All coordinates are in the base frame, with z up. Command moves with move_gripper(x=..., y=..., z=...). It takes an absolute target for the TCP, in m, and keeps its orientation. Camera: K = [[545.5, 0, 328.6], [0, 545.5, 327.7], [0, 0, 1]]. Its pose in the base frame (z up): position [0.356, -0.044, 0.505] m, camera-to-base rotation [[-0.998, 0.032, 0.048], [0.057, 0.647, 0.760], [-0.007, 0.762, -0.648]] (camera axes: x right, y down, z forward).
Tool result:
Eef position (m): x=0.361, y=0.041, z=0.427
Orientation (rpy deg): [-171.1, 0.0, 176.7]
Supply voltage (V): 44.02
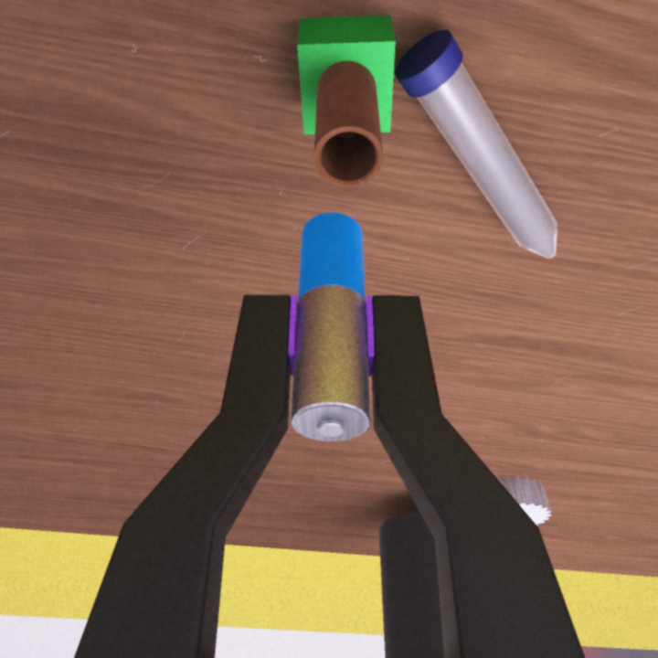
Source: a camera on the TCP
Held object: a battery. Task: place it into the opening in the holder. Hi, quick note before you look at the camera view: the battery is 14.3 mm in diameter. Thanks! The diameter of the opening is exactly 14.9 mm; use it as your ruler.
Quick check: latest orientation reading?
[-171.1, 0.0, 176.7]
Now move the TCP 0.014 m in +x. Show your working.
Now at x=0.361, y=0.041, z=0.427
Move by x=0.014, y=0.000, z=0.000
x: 0.361 + 0.014 = 0.375
y: 0.041 + 0.000 = 0.041
z: 0.427 + 0.000 = 0.427
=> move_gripper(x=0.375, y=0.041, z=0.427)
